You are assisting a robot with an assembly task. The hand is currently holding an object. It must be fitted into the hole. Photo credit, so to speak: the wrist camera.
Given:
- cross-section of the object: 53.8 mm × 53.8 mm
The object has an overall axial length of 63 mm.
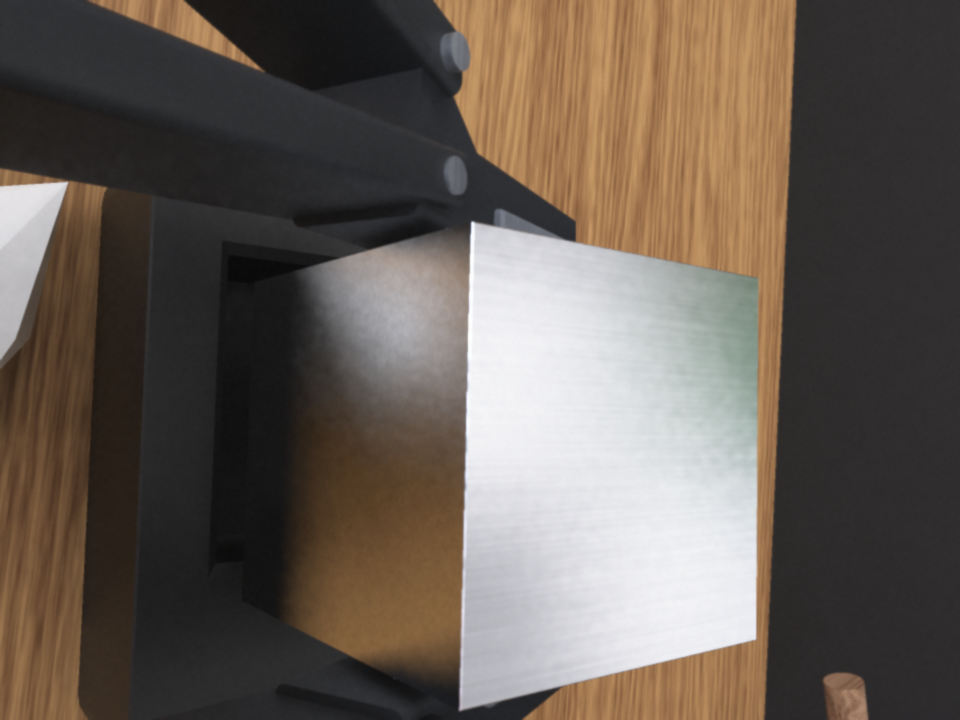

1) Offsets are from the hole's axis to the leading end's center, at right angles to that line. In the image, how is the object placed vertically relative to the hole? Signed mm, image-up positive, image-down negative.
-5 mm
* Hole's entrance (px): (363, 410)
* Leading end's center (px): (384, 440)
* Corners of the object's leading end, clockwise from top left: (253, 282), (499, 311), (493, 570), (241, 600)
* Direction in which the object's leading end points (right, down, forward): [-0.61, 0.03, 0.79]
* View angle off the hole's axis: 29 deg
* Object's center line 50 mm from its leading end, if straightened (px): (566, 454)
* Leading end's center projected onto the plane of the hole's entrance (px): (364, 438)
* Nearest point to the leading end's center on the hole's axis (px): (383, 411)
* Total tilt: 0 deg
